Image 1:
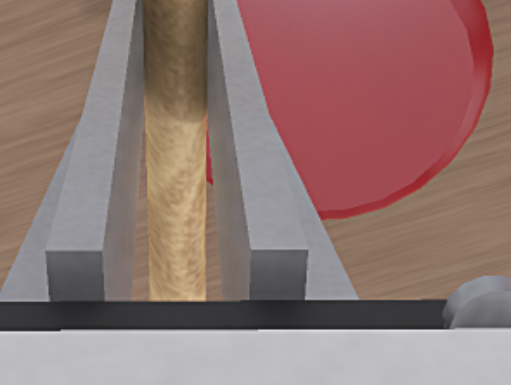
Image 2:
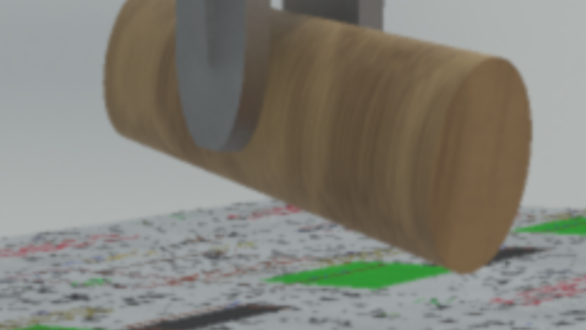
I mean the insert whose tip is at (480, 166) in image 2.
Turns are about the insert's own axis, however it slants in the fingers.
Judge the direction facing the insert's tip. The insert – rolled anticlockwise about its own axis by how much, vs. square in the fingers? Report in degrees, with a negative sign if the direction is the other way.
-9
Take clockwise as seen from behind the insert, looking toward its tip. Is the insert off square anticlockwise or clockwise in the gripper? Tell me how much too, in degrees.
9° anticlockwise
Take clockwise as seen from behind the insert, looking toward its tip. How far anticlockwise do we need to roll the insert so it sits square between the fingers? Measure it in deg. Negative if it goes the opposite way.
-9
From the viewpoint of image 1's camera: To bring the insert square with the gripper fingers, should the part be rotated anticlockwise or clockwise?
Clockwise
